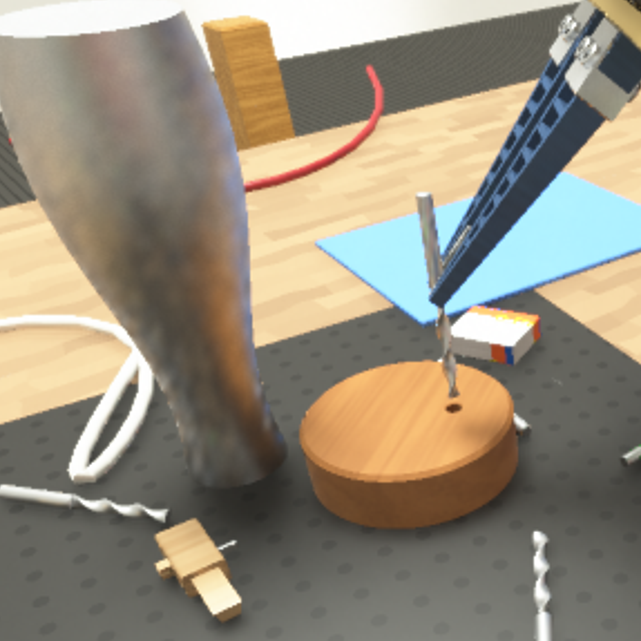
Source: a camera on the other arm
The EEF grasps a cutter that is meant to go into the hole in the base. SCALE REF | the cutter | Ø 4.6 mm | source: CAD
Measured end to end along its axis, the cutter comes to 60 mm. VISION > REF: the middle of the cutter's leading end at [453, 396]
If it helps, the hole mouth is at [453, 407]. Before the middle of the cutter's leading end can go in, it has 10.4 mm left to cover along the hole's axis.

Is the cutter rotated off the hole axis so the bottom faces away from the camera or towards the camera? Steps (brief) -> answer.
If it were straight, the cutter would be seen about 58° from end-on
It's seen about 69° from end-on
Its upper end leans 69 - 58 = 11° away from the camera, so its bottom points towards the camera
Answer: Towards
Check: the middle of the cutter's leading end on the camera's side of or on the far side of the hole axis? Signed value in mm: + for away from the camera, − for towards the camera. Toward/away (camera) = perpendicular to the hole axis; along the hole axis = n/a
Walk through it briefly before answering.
Bottom at [453, 396], hole at [453, 407]
Gap along the axis ≈ 10.4 mm
Pushed straight in, it lands at [457, 424]
Its miss has a component of 17.9 px towards the camera
Scale that way ≈ 1.74 px/mm
Offset = 17.9 / 1.74 = 10.3 mm
Answer: -10.3
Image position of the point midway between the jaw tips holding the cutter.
[434, 294]
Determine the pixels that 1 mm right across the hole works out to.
3.2
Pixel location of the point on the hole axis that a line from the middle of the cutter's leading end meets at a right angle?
[449, 379]
